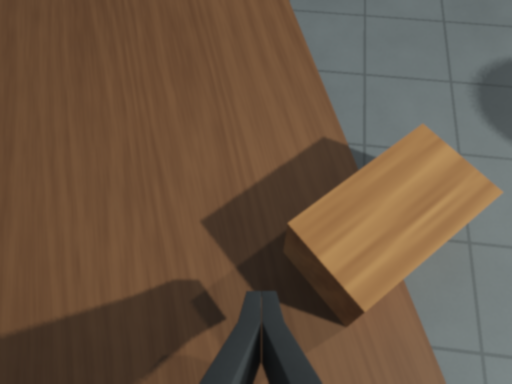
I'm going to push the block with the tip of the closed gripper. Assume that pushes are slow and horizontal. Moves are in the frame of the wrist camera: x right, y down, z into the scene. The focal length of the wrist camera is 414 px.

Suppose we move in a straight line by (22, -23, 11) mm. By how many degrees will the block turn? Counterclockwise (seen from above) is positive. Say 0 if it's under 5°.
-9

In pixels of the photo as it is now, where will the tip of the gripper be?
(320, 240)
